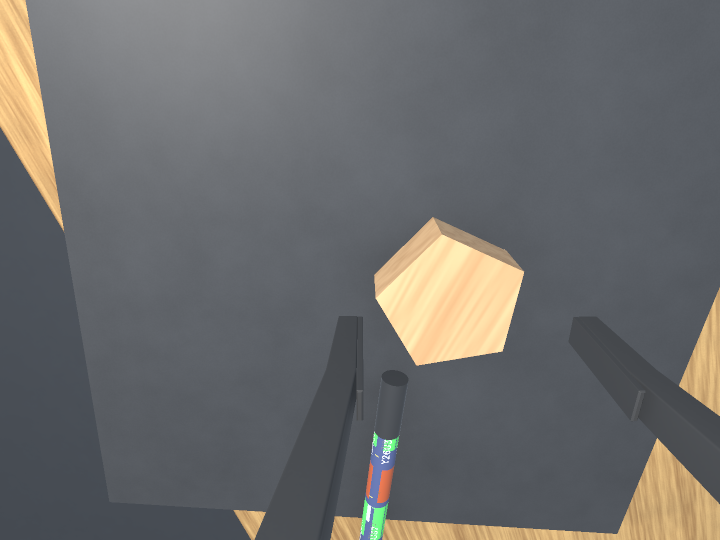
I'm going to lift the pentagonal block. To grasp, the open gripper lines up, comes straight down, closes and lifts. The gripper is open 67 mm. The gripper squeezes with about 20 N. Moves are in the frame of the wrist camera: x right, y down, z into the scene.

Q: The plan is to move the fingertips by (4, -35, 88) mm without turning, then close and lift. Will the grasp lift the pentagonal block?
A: No

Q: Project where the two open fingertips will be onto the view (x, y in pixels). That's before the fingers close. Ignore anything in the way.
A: (370, 238) and (500, 238)

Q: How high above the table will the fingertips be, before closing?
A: 13 mm

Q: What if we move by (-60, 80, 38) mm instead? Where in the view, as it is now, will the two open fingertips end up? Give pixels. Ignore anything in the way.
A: (214, 514) and (379, 515)

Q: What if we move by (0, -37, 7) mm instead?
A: (362, 217) and (561, 217)

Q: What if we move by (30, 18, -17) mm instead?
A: (468, 398) and (702, 399)

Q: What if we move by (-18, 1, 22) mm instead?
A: (312, 324) and (493, 324)

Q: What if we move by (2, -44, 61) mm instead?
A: (366, 214) and (513, 215)

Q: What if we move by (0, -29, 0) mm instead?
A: (362, 239) and (570, 239)

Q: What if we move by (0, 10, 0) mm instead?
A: (362, 361) and (570, 361)

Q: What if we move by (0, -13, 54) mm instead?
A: (362, 283) and (514, 283)
